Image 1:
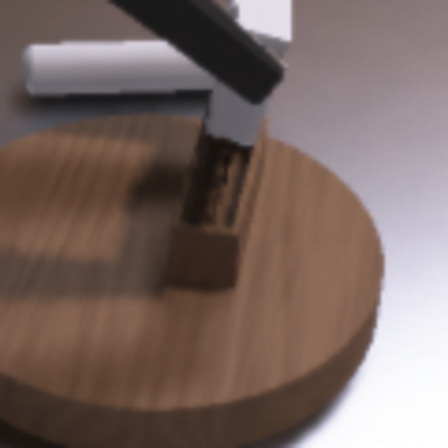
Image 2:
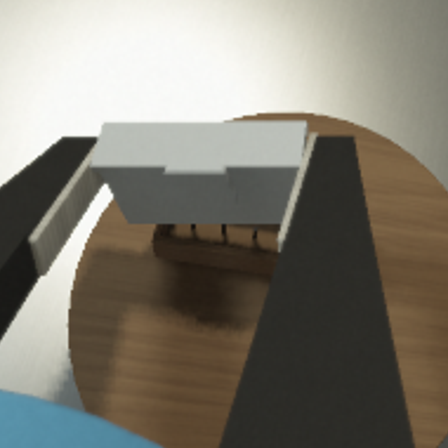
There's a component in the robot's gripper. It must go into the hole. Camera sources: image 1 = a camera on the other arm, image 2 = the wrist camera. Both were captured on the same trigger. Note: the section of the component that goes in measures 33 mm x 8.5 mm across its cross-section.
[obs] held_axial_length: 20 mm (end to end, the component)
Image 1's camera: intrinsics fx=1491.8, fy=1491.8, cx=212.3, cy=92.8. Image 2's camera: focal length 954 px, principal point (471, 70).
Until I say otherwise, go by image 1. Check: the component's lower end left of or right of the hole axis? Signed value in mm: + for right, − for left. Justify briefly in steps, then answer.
Lower end at (233, 106), hole at (221, 167)
Gap along the axis ≈ 9.2 mm
Pushed straight in, it lands at (231, 148)
Its miss has a component of 8.2 px right
Scale that way ≈ 5.59 px/mm
Offset = 8.2 / 5.59 = 1.5 mm
Answer: +1.5
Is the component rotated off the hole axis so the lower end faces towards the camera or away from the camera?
towards
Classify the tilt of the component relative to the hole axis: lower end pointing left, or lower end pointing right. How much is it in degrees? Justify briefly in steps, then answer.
Lower end at (233, 106)
10 mm back along its center line: (249, 55)
If it were straight, that would be at (236, 58)
The difference has a component of 13.0 px right
At about 5.74 px/mm, that's 13.0 / 5.74 = 2.3 mm
Its top leans asin(2.3 / 10) = 13° that way, so its lower end points left
Answer: 13° left
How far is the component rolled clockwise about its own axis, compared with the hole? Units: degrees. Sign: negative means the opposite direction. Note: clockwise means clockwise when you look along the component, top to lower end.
-4
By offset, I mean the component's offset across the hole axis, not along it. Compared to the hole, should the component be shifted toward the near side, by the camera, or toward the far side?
Toward the near side, 6.0 mm.
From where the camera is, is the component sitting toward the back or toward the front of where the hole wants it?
back
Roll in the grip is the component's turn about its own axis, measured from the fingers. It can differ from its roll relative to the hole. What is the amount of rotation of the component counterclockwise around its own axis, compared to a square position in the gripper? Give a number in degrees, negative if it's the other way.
0
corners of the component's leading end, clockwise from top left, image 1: (215, 69), (258, 82), (254, 147), (205, 133)
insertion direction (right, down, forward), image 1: [-0.04, 0.84, 0.54]
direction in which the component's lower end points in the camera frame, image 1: [-0.28, 0.90, 0.34]
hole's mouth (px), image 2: (255, 227)
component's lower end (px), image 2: (224, 203)
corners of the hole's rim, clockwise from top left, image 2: (172, 189), (346, 218), (338, 264), (160, 235)
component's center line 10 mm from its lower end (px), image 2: (212, 174)
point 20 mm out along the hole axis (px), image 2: (259, 195)
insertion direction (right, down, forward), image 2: [-0.23, 0.42, 0.88]
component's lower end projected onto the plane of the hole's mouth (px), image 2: (224, 218)
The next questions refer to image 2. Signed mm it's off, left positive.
6.0 mm
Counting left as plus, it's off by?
6.0 mm
